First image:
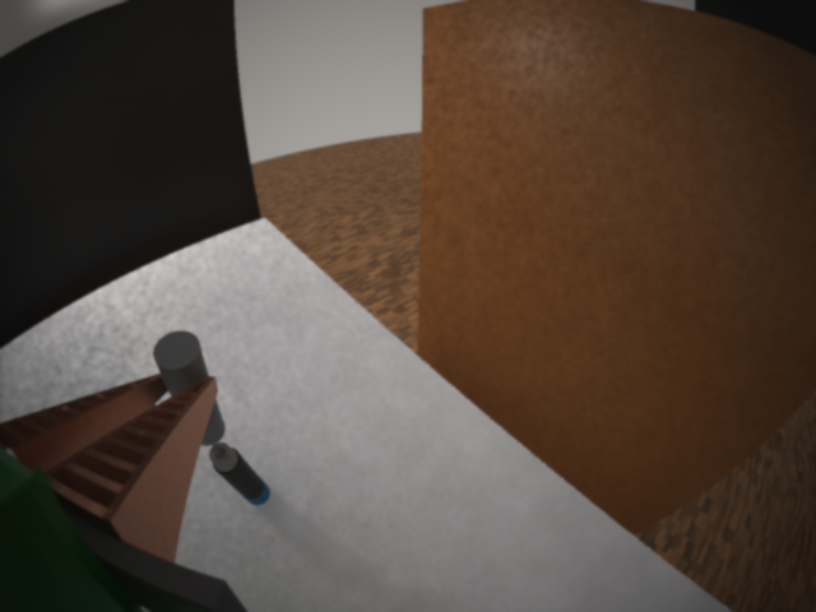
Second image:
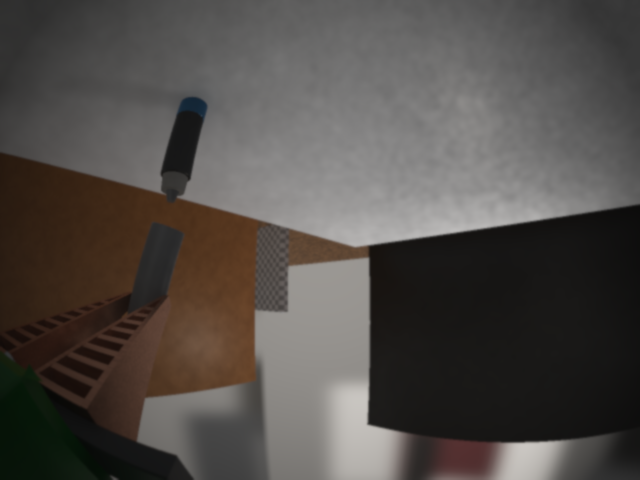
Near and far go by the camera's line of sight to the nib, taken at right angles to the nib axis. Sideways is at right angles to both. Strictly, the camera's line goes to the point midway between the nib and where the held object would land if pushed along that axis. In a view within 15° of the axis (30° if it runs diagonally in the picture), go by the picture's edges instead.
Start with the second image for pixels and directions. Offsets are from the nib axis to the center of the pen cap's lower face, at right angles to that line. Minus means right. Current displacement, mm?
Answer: -0.8 mm

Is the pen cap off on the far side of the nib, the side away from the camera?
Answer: Yes

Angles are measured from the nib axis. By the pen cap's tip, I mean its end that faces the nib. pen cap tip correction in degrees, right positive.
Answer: -12

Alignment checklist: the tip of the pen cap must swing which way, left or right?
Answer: left

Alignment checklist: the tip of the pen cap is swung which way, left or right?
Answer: right
